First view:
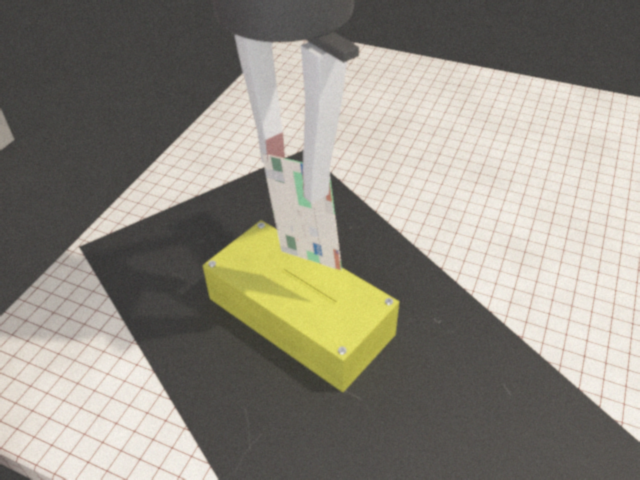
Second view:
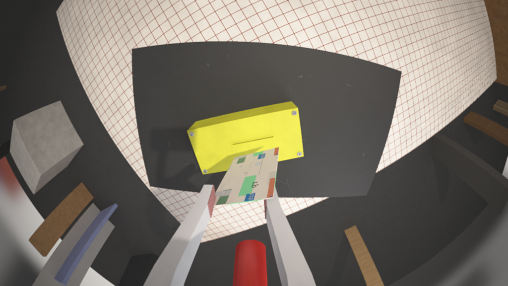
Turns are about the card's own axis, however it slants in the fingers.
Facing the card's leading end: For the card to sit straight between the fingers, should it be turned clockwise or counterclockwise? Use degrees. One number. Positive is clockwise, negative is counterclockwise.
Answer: -19.0

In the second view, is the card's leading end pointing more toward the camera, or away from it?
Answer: away

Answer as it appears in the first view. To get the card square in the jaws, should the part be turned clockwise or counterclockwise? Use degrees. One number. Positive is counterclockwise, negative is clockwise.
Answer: -19.0

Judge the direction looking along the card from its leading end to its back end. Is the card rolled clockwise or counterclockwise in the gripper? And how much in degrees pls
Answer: 19.0 degrees clockwise

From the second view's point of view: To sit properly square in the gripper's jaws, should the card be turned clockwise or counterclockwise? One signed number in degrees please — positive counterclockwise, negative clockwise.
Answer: -19.0
